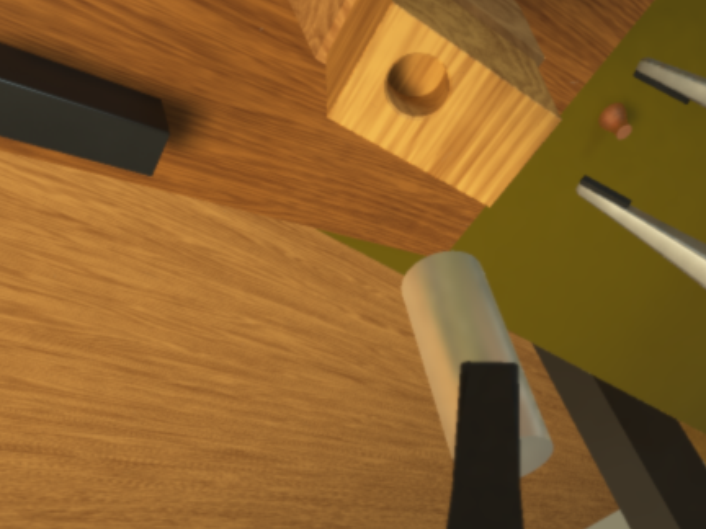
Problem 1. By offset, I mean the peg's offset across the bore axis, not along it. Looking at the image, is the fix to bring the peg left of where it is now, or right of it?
The fix is to bring it right.
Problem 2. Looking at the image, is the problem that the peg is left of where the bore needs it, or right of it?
It's left of it.
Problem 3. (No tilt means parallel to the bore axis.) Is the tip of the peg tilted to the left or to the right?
The tip is tilted to the left.
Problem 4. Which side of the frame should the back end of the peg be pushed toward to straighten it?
Left
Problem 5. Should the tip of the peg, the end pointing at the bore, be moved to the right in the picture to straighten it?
Yes
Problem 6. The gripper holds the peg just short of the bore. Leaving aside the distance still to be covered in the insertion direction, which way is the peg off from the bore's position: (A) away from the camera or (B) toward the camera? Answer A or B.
B
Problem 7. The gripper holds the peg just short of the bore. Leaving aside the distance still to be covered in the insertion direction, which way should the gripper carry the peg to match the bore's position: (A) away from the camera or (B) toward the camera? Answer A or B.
A
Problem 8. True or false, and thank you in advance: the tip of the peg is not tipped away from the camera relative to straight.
True
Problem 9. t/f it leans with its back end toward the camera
false
